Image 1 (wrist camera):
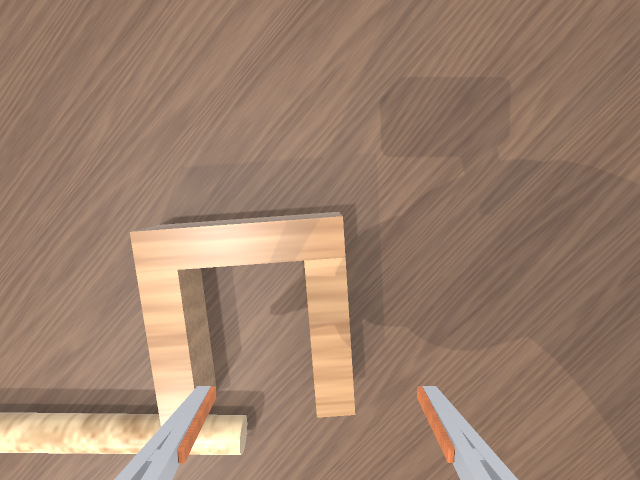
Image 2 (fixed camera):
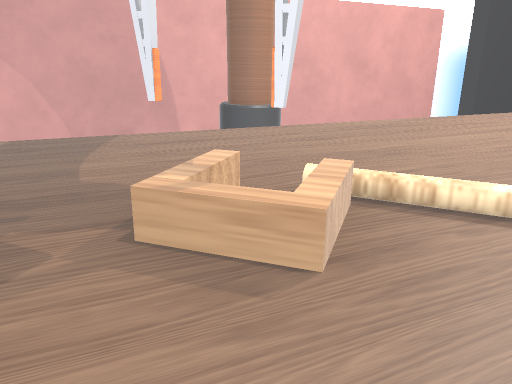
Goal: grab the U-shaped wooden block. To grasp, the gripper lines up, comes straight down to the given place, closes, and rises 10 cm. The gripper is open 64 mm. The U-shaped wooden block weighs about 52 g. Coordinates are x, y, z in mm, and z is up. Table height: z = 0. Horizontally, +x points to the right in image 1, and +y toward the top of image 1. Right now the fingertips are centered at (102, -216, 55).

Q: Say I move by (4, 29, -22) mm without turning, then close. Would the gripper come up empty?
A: Yes

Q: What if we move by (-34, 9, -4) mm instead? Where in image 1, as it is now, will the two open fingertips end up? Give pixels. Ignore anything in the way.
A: (112, 360) and (309, 360)
